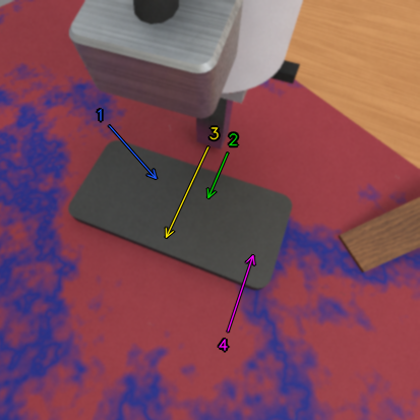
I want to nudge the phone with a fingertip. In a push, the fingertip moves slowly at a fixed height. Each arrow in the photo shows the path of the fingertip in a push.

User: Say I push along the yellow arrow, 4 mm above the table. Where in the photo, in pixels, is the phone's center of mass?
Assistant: (179, 208)

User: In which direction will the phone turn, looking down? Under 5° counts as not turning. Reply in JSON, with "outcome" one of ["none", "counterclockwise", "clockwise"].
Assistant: {"outcome": "none"}
